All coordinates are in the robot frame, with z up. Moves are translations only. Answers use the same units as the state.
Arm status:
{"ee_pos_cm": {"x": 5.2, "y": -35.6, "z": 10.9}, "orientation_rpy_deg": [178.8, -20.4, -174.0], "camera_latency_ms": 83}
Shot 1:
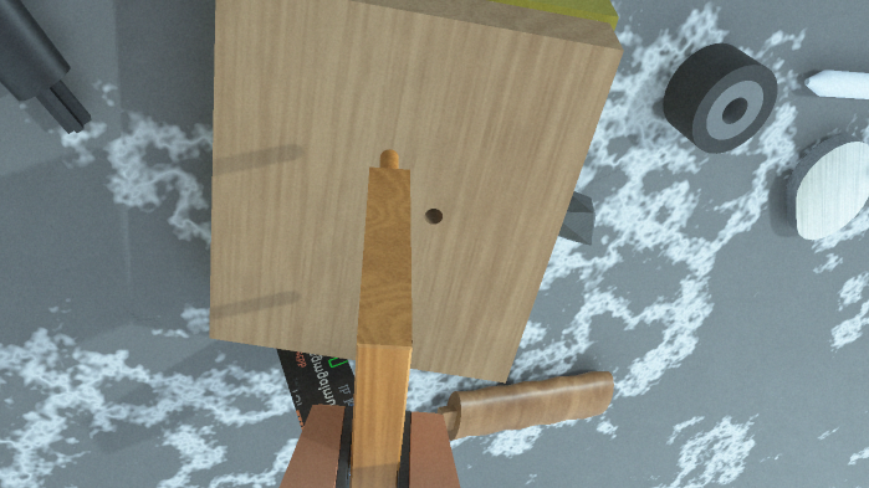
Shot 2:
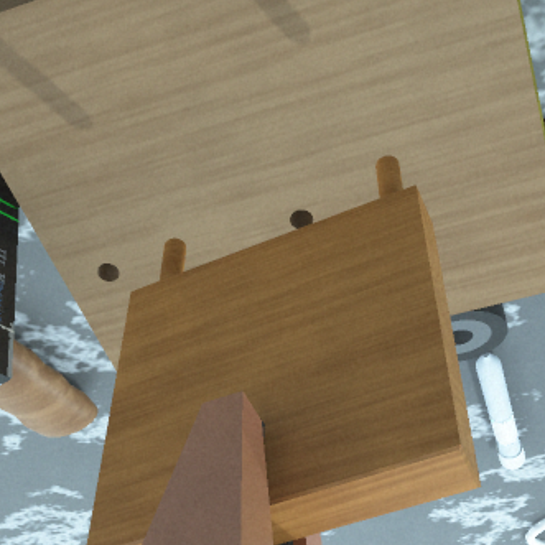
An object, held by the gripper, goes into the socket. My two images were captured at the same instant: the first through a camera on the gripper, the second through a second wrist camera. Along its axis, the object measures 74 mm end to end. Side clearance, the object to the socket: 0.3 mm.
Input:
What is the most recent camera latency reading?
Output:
83 ms
